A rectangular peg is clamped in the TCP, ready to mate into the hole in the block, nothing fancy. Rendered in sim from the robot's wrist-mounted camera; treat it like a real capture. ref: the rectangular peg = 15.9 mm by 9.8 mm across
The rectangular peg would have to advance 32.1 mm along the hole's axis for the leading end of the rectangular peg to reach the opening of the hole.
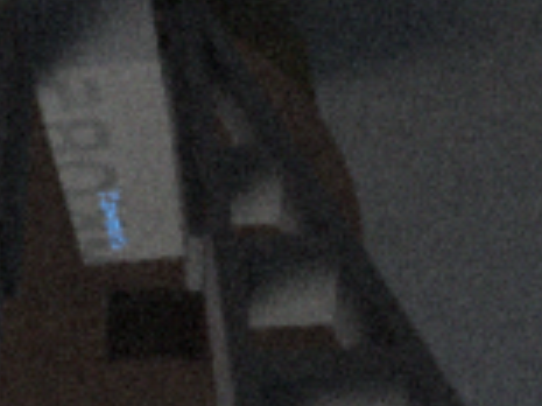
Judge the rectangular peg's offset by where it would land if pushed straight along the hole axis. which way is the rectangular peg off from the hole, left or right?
left
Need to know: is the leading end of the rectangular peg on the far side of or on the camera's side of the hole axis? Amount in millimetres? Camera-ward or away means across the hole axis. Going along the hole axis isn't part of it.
far side, 1.2 mm
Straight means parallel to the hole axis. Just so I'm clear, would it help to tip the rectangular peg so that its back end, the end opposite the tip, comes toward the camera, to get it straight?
Yes
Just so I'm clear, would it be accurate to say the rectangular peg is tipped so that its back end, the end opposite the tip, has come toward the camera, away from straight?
No
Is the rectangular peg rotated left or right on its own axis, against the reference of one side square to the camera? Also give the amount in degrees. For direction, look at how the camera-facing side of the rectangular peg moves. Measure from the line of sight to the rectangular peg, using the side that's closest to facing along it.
left, 9 degrees
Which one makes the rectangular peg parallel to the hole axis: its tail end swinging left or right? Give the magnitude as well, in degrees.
right, 7 degrees
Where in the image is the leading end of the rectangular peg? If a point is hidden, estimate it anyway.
(136, 233)
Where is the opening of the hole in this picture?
(156, 321)
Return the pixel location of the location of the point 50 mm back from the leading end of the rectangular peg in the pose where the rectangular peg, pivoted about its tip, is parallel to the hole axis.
(141, 52)
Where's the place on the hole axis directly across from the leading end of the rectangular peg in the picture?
(162, 243)
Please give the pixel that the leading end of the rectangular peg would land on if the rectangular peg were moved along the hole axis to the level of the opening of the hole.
(133, 312)
